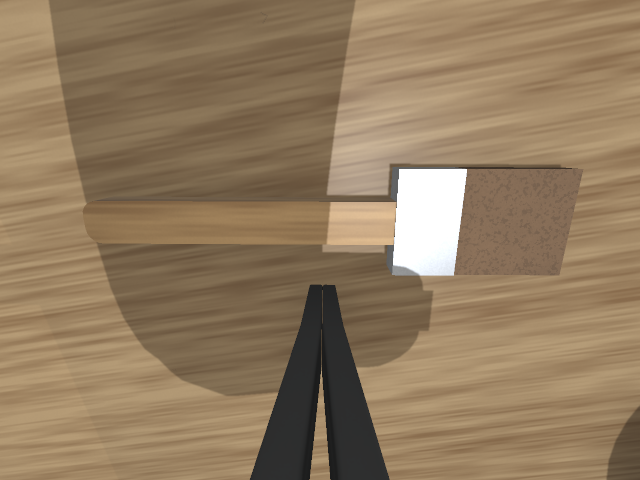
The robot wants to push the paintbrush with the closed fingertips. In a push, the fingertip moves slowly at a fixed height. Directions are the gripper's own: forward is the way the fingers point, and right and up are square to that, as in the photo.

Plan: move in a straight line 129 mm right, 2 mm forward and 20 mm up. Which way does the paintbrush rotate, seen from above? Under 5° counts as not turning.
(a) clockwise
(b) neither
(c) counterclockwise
b

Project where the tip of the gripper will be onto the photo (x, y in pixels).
(615, 269)
